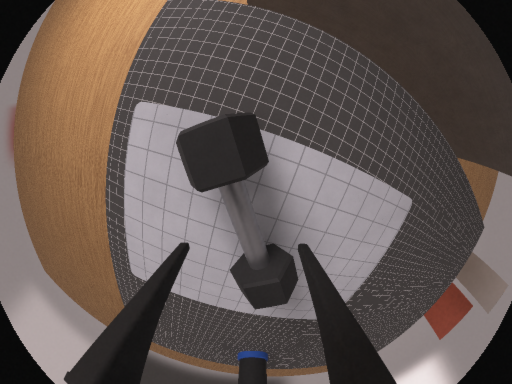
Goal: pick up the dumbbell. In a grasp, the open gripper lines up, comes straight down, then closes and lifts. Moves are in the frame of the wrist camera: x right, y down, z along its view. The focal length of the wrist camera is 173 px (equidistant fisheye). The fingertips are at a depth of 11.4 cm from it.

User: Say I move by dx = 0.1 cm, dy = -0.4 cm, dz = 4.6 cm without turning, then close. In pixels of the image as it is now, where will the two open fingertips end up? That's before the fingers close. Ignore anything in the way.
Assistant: (207, 228) and (288, 228)

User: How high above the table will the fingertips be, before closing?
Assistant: 3.8 cm

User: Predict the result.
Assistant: It slips out of the fingers as they lift.

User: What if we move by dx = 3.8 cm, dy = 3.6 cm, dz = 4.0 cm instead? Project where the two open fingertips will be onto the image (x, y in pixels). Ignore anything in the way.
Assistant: (246, 269) and (323, 265)

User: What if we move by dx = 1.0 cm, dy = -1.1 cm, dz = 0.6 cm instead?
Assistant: (203, 230) and (309, 229)
